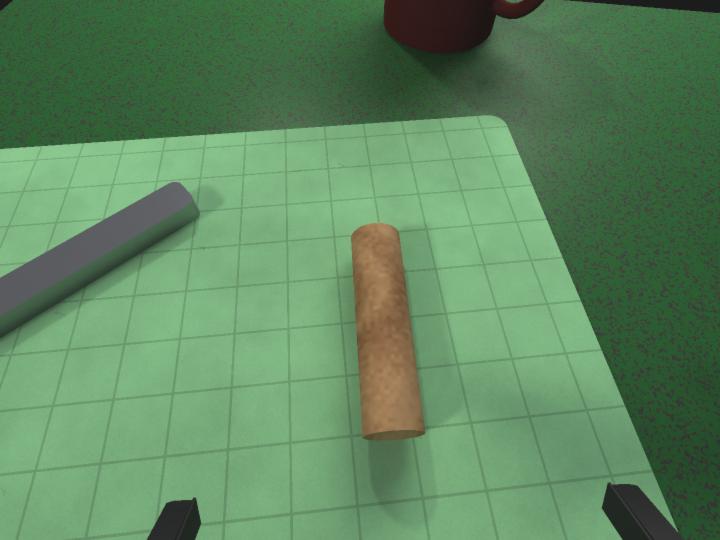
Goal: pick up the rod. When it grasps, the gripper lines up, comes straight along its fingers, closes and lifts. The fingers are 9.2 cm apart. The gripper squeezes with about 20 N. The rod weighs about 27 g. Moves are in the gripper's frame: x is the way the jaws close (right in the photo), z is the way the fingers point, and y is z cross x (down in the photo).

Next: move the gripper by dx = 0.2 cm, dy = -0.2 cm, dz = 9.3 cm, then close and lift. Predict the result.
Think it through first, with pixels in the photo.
Open fingertips: [276, 317] and [484, 311]
Their height above the table: 1.8 cm
Way in: clear.
The fingers overlap it by 1.4 cm from their tips.
Width at the pads: 2.3 cm
Once gripped, the pads press on it about 15° from head-on.
Weight: about 27 g
Center of mass: [383, 323]
The pads can hold that.
Answer: It's held firmly, and lifts cleanly.

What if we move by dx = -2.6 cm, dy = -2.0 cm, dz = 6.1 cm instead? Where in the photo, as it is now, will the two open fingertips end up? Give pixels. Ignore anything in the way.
[177, 313] and [440, 306]
